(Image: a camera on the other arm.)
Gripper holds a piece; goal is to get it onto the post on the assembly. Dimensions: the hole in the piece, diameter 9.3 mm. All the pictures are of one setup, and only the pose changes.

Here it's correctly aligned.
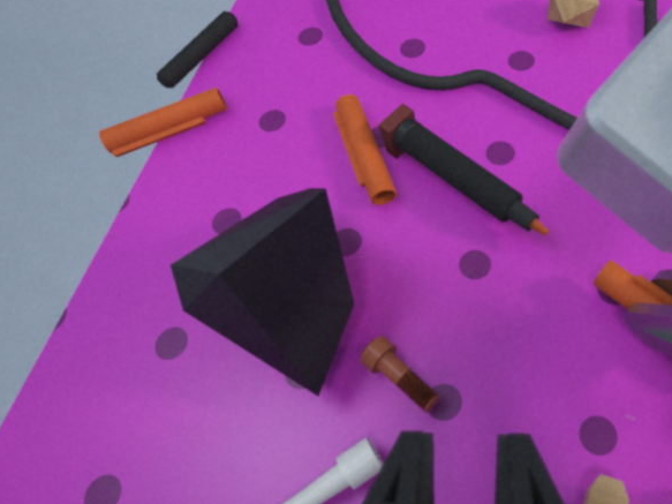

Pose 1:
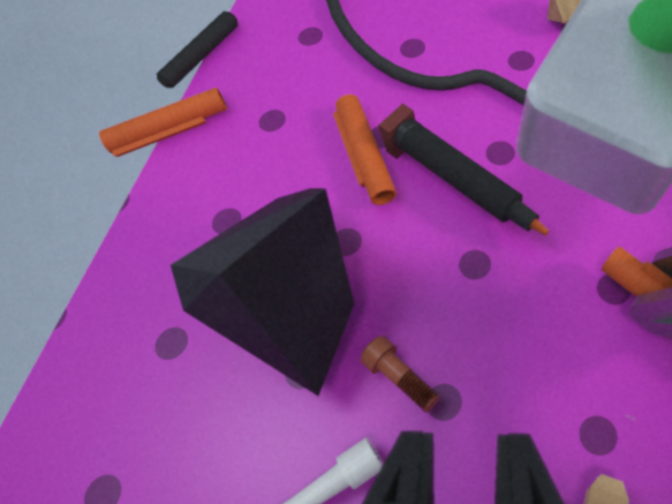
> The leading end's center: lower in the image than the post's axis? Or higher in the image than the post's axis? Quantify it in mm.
Higher, 6 mm
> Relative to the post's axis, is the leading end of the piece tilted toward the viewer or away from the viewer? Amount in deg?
Toward, 1°
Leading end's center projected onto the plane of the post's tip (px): [557, 221]

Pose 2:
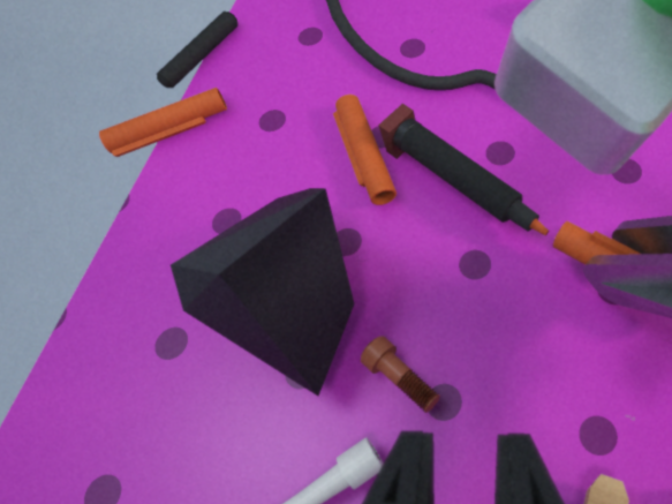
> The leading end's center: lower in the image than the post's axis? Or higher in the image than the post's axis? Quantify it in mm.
Higher, 2 mm
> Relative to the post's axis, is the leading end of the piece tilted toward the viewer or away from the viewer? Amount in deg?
Toward, 3°
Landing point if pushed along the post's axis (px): [548, 226]

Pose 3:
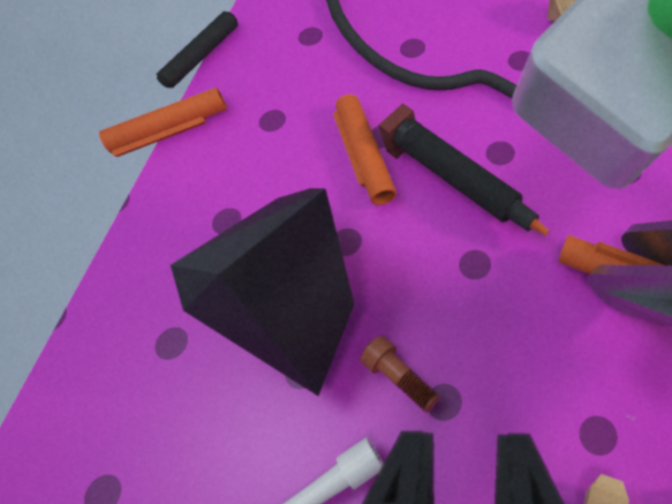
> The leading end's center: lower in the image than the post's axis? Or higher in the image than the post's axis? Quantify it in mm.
Lower, 1 mm
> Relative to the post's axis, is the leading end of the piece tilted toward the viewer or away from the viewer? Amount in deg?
Toward, 10°
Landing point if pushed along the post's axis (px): [545, 236]

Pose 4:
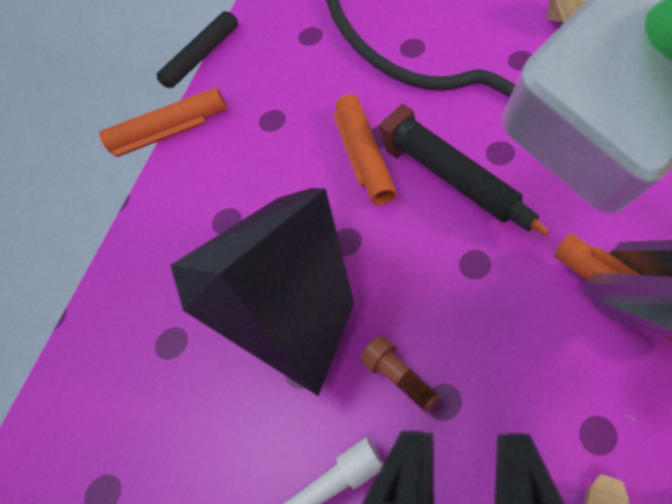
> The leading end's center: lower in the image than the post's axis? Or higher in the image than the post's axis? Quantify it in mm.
0 mm
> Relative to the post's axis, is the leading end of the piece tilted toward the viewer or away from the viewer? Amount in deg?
0°
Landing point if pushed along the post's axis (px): [547, 233]

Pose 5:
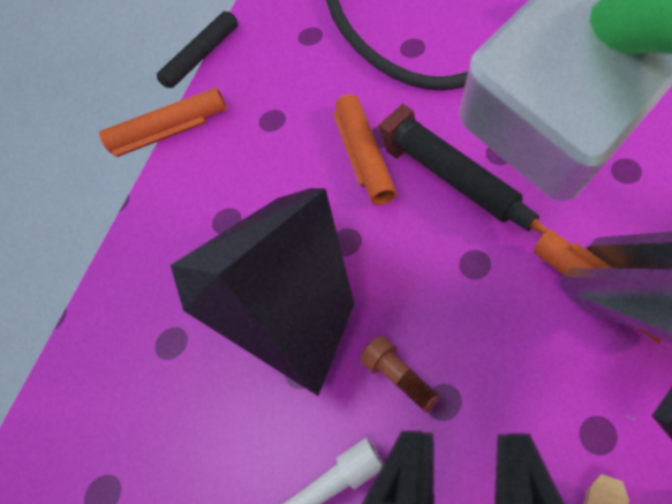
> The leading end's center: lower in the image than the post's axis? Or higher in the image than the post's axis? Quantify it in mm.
Lower, 4 mm
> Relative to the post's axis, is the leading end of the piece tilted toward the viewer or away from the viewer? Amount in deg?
0°
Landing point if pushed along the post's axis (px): [541, 240]

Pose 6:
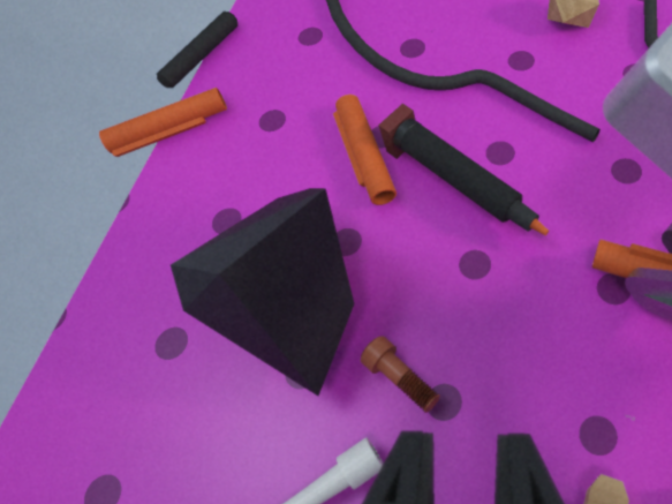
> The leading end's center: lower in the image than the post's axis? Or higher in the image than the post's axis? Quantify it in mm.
Higher, 4 mm
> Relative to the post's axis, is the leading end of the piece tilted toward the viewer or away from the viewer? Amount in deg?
Toward, 10°
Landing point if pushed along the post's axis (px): [554, 224]

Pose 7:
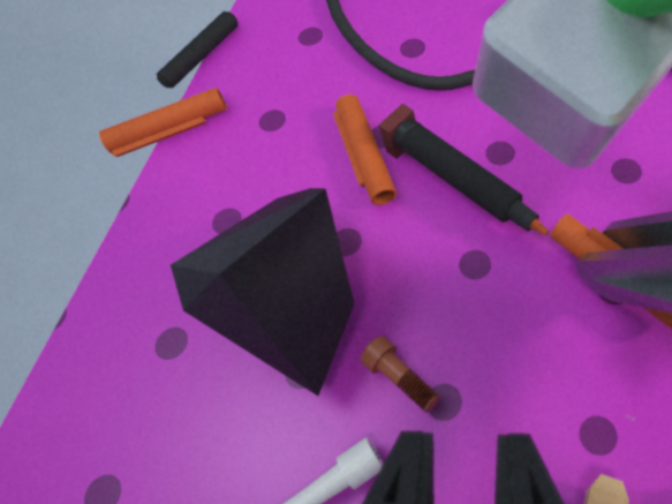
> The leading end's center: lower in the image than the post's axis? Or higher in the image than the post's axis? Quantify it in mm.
Higher, 5 mm
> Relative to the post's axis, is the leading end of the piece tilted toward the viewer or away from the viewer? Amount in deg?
Toward, 2°
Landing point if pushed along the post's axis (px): [554, 222]
